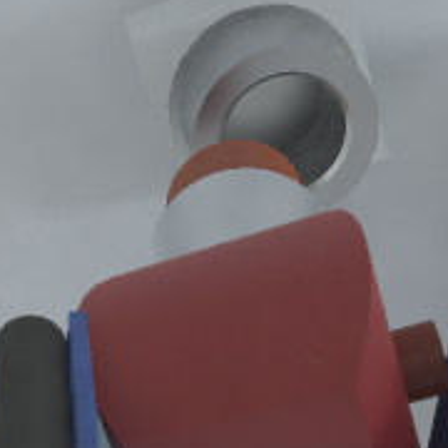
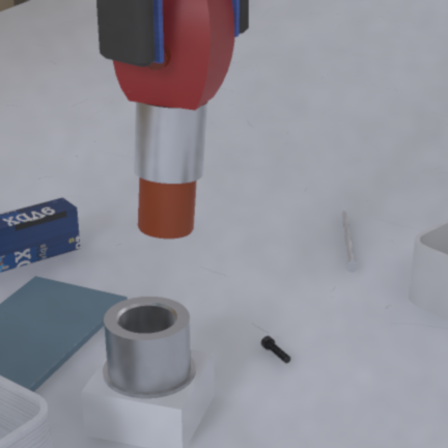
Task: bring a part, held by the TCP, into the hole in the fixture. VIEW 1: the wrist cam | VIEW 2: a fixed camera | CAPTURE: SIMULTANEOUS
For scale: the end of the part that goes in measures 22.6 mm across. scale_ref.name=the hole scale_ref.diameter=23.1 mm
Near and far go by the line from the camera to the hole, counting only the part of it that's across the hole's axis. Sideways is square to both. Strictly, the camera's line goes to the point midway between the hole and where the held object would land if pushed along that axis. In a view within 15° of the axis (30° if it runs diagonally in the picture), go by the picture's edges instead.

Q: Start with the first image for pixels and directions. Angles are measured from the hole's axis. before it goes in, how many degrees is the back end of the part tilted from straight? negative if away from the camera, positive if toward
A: +4°

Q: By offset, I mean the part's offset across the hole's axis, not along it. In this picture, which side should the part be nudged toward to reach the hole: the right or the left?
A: It should be nudged toward the right.

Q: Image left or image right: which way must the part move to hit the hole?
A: Image right

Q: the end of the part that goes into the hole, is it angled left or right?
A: right

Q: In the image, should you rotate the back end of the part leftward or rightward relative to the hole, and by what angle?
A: Rightward, 5°

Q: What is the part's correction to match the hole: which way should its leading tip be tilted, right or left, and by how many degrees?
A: Left, 5 degrees
